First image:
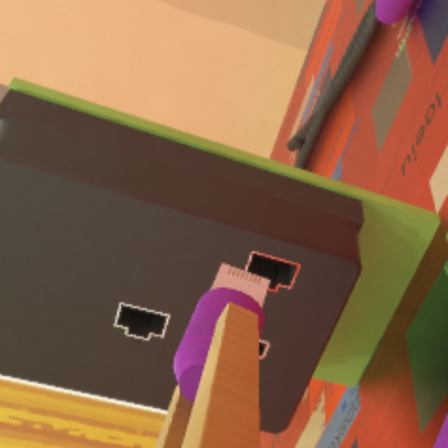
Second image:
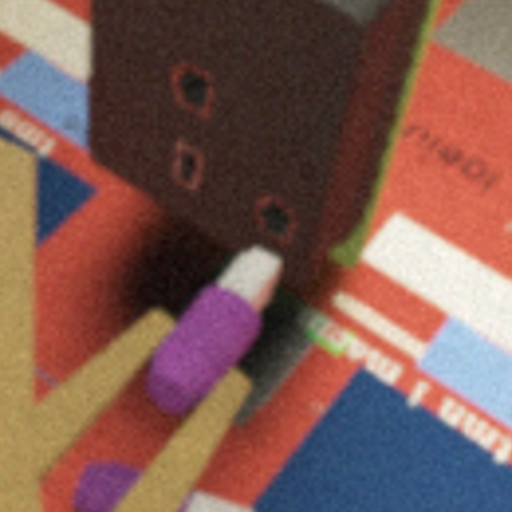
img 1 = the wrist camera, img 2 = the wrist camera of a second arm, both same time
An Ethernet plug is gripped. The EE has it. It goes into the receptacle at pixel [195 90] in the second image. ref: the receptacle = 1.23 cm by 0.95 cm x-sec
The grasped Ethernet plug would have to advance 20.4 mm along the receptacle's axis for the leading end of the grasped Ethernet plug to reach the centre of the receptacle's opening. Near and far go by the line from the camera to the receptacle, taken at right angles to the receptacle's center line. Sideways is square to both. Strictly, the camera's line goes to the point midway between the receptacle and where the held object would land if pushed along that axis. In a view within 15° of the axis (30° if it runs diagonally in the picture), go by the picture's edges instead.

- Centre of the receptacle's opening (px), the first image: [142, 320]
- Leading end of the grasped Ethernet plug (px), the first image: [242, 282]
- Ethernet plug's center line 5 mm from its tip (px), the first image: [238, 293]
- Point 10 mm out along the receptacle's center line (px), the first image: [136, 343]
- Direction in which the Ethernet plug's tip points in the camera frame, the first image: [0.02, -0.53, 0.85]
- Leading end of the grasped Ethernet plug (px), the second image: [263, 270]
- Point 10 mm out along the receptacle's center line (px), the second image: [169, 115]
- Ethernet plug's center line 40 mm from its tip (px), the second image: [170, 389]
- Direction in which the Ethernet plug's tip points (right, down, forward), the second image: [0.48, -0.53, 0.70]
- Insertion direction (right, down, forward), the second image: [0.56, -0.60, 0.57]
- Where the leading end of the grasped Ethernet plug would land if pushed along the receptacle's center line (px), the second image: [311, 213]
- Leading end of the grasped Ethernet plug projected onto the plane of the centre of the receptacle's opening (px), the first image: [245, 235]

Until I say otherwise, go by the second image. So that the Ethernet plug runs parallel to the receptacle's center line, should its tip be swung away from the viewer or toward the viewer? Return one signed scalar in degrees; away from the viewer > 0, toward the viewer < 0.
-10

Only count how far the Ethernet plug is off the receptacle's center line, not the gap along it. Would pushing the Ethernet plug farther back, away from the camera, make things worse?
Yes

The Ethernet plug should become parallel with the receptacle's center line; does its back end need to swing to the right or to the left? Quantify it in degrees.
Left, 1 deg

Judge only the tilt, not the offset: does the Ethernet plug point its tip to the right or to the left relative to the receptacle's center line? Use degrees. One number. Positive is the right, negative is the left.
-1

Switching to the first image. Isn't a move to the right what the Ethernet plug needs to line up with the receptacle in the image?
No

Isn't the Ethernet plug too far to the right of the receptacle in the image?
Yes
